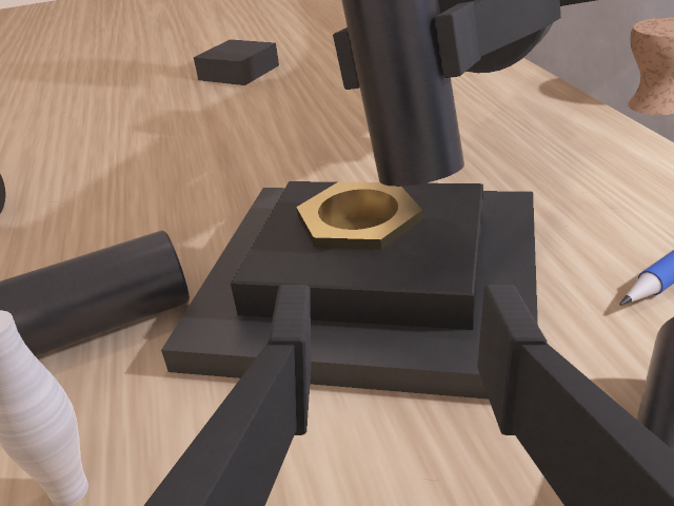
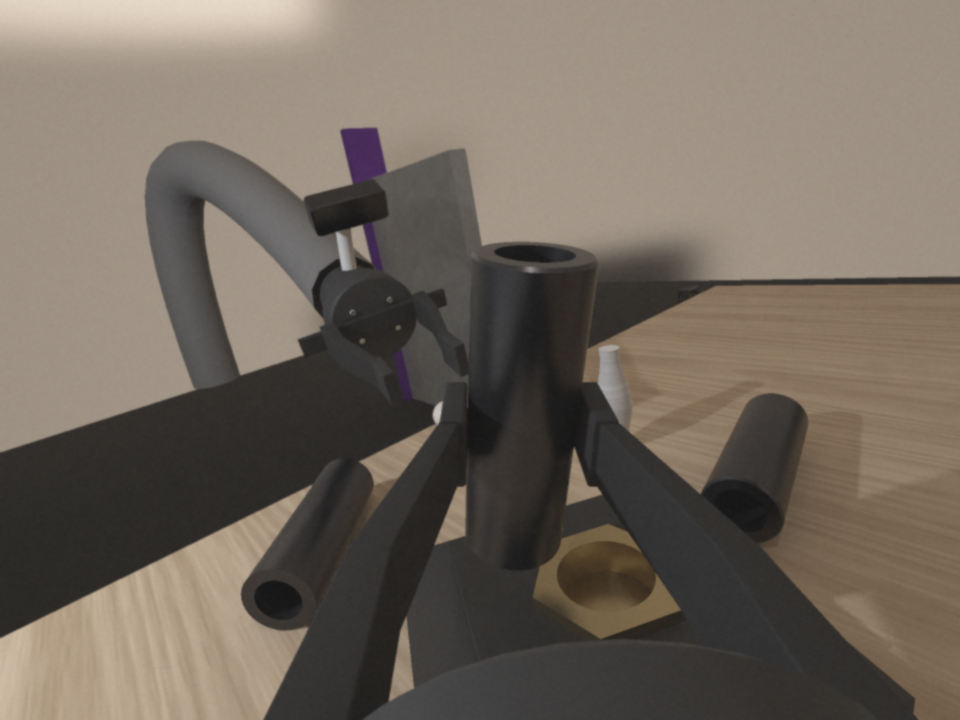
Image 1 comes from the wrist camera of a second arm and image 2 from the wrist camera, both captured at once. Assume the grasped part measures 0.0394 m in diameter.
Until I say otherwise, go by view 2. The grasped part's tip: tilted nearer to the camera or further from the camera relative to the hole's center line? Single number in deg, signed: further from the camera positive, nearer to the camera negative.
7
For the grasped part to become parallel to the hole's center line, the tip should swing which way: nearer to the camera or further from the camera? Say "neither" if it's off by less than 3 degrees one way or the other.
nearer
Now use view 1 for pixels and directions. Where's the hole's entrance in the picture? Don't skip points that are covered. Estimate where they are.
(358, 208)
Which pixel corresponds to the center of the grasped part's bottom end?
(421, 171)
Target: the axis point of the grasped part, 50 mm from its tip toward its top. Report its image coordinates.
(400, 61)
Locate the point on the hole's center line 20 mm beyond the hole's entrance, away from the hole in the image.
(354, 172)
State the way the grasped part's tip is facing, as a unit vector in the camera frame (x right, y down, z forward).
[0.22, 0.91, 0.35]
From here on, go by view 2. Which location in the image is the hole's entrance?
(604, 573)
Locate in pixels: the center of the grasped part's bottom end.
(512, 531)
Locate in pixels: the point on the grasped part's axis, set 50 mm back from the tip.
(521, 427)
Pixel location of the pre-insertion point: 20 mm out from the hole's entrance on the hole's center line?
(600, 532)
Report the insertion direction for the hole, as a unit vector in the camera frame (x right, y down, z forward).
[0.17, 0.94, 0.29]
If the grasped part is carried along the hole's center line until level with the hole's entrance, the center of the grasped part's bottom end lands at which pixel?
(522, 582)
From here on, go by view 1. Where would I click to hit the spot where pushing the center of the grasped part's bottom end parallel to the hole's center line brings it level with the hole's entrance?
(423, 220)
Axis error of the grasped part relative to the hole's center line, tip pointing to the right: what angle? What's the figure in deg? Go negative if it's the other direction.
7
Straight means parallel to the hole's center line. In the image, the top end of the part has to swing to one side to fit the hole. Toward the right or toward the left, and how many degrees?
Toward the right, 7°
